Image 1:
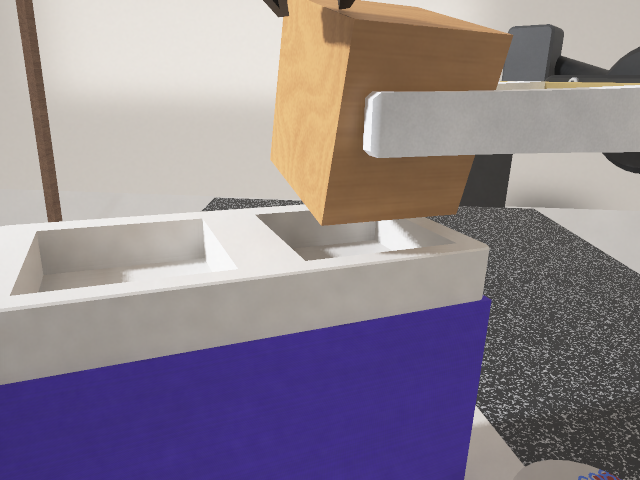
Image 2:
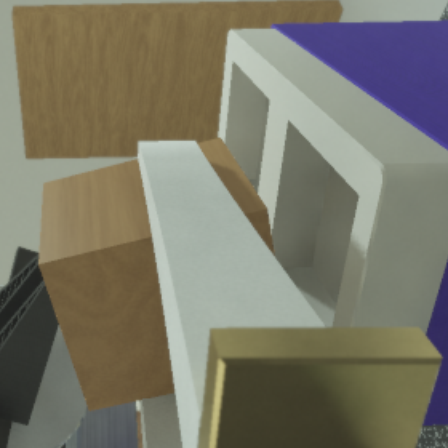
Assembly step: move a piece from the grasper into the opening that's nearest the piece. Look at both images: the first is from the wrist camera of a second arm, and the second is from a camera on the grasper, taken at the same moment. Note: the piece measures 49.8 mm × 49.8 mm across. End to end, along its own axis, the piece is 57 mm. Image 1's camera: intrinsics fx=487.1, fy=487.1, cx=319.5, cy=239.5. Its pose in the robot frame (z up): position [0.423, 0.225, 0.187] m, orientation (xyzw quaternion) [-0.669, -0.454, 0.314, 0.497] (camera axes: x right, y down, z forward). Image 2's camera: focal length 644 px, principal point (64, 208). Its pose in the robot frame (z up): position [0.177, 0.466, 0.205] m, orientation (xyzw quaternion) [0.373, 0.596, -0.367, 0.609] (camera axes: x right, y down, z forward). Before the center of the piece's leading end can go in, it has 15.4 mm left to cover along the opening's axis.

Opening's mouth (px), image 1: (348, 227)
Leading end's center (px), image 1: (358, 185)
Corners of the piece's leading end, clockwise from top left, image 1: (270, 159), (384, 156), (456, 214), (321, 226)
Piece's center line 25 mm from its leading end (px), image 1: (371, 116)
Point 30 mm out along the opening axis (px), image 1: (352, 144)
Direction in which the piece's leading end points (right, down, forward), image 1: [-0.14, 0.85, 0.51]
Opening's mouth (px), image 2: (304, 238)
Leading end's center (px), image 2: (254, 245)
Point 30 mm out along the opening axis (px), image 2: (201, 240)
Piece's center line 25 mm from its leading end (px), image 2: (169, 265)
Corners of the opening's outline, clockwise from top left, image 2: (288, 119), (359, 195), (322, 374), (266, 268)
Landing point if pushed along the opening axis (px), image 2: (307, 244)
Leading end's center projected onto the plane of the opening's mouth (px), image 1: (355, 227)
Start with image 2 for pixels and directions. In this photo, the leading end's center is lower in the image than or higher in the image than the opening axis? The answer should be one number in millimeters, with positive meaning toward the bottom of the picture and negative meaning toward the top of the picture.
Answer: +2
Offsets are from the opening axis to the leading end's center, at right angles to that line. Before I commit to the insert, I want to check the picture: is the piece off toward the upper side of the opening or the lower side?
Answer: It's off toward the lower side in the picture.
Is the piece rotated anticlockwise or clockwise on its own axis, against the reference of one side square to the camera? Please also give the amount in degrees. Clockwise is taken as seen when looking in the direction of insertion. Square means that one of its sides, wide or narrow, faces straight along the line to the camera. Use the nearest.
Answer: Clockwise, 32.4 deg
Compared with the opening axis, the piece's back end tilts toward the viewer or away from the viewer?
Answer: Away
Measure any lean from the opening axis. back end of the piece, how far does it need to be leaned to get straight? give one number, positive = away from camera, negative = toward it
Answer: -6.8°
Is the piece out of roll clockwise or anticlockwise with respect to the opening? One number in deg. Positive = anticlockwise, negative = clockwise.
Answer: +0.8
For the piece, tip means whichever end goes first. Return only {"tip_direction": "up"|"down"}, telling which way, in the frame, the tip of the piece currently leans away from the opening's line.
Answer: {"tip_direction": "up"}
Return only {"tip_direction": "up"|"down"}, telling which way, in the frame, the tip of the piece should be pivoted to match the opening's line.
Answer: {"tip_direction": "down"}
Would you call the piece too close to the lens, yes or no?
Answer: Yes
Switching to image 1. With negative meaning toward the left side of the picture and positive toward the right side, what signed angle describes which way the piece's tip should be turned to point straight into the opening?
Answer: +7.2°
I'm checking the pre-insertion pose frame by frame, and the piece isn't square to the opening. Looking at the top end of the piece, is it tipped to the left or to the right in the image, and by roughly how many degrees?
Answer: To the right, about 7.2°
